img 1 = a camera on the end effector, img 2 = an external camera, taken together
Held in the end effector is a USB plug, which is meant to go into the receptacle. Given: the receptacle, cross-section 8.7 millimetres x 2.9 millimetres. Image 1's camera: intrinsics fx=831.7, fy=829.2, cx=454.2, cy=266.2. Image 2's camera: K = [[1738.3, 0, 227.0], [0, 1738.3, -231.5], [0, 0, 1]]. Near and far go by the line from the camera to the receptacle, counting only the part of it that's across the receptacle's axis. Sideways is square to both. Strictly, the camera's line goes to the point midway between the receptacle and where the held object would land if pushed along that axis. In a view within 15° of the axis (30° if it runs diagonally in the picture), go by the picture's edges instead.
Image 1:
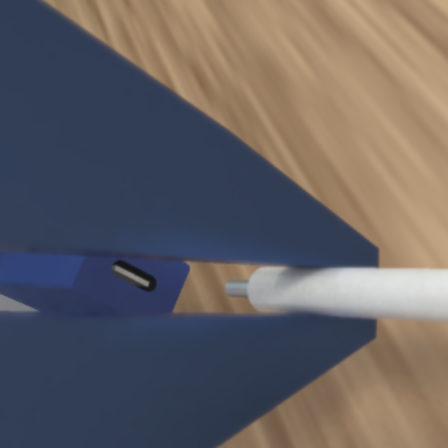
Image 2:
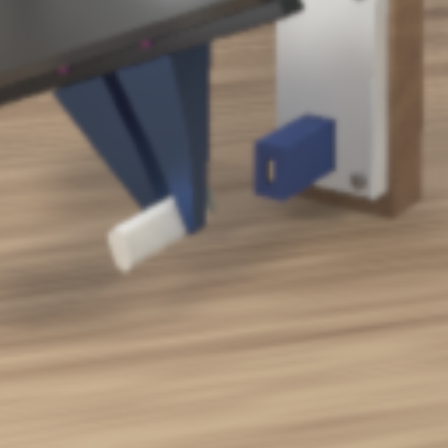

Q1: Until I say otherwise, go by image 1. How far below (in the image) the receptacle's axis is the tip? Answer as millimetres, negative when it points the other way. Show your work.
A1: Tip at (248, 288), receptacle at (134, 276)
Gap along the axis ≈ 31.1 mm
Pushed straight in, it lands at (125, 283)
Its miss has a component of 8.0 px toward the bottom of the picture
Scale that way ≈ 6.05 px/mm
Offset = 8.0 / 6.05 = 1.3 mm
=> +1.3

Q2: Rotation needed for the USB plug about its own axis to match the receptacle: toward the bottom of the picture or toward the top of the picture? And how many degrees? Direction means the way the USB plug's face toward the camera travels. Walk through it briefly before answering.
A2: Across its tip, its midline runs from (247, 297) to (248, 279)
Matched to the receptacle, that would run from (245, 296) to (251, 280)
So it's rolled about 23° toward the bottom of the picture
=> 23° up

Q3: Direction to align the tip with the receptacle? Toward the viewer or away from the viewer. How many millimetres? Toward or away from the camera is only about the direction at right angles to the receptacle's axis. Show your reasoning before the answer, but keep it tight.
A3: Image 1: tip at (248, 288), receptacle at (134, 276)
Image 2: tip at (211, 198), receptacle at (269, 171)
Let g be the gap along the axis, d the offset away from image 1's camera, and s the offset downward in image 1
s ≈ 1.3 mm
In image 1 it looks 15.0 mm out along the axis: 0.52 g + 0.85 d - 0.01 s = 15.0
In image 2 it looks -1.8 mm across the axis (down is positive): 0.98 d - 0.21 s = -1.8
Solving: g = 31.4 mm, d = -1.6 mm
=> 1.6 mm away

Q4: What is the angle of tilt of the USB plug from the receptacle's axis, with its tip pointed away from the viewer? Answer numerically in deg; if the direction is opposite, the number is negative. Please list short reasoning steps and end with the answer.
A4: If it were straight, the USB plug would be seen about 39° from end-on
It's seen about 39° from end-on
Its rear end leans 39 - 39 = 0°
=> 0
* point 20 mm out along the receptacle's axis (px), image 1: (209, 278)
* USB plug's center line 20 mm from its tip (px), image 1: (349, 292)
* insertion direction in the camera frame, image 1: [-0.79, -0.01, 0.61]
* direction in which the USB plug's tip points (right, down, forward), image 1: [-0.79, -0.01, 0.61]
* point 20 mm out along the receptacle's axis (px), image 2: (235, 190)
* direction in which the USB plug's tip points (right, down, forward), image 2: [0.55, -0.11, 0.83]
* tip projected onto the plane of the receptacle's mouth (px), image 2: (264, 167)
